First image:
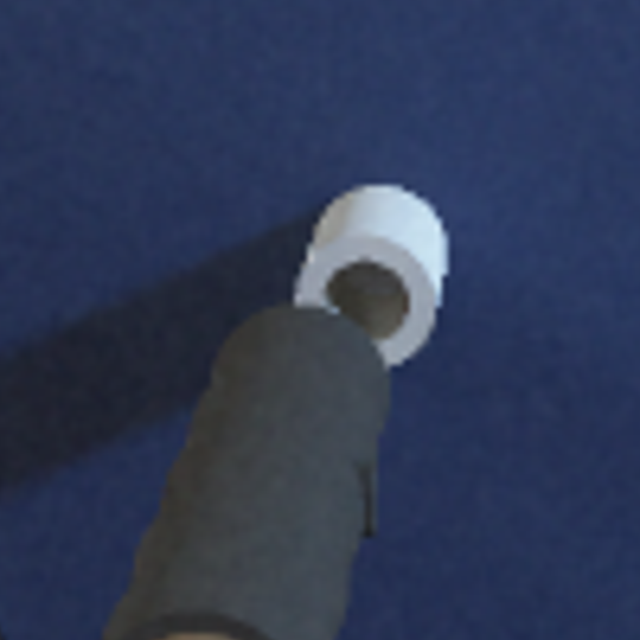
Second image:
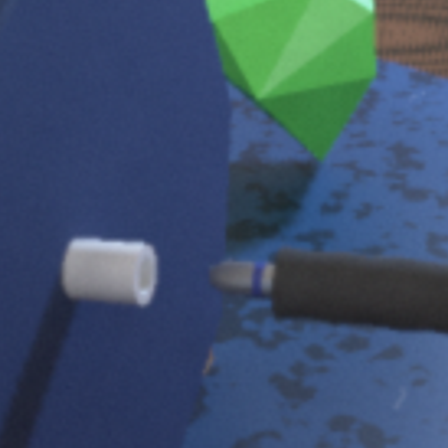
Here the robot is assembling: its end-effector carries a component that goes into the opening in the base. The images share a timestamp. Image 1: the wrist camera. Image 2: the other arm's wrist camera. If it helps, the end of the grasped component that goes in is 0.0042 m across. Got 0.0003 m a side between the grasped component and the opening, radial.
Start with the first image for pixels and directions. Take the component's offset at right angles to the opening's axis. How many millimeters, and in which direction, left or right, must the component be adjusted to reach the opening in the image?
2 mm, right

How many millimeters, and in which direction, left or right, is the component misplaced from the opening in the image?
2 mm, left

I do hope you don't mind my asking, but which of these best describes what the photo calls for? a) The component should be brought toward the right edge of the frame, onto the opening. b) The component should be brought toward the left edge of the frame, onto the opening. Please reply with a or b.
a

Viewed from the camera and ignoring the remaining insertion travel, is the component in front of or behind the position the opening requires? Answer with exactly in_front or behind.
in_front

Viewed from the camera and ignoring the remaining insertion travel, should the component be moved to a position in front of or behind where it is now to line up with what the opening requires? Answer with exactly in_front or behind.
behind
